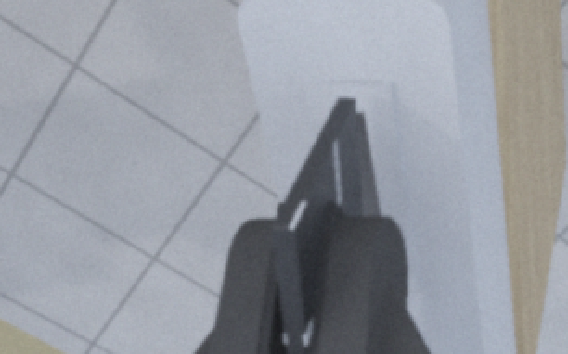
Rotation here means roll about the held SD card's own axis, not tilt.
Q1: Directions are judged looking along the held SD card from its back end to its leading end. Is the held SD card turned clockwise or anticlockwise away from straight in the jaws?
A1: Clockwise
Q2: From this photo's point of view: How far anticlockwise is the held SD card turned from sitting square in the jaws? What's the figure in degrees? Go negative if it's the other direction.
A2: -7
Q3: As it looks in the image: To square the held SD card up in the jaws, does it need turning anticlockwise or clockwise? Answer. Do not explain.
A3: Anticlockwise
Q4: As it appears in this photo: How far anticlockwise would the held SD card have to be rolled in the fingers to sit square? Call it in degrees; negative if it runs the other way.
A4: 7
